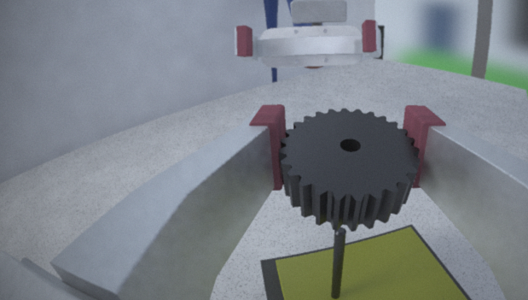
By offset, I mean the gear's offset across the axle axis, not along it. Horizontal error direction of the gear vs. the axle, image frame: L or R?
R

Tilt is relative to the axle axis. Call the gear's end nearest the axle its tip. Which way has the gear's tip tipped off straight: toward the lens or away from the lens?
Away from the lens, by 11°.

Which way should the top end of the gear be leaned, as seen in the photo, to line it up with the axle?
Left

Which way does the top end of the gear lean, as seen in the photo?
Right

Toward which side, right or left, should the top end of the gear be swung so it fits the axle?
left
